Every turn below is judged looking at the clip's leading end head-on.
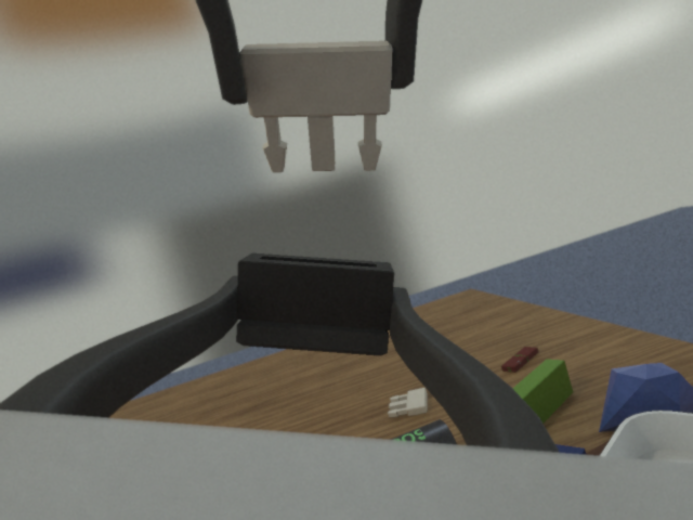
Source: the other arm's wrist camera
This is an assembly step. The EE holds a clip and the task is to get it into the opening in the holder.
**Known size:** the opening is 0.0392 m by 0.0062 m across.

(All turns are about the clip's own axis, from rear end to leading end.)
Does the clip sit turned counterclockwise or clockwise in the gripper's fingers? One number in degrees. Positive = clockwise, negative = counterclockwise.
-12

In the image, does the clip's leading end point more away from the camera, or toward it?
away

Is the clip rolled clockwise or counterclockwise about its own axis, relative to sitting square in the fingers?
counterclockwise
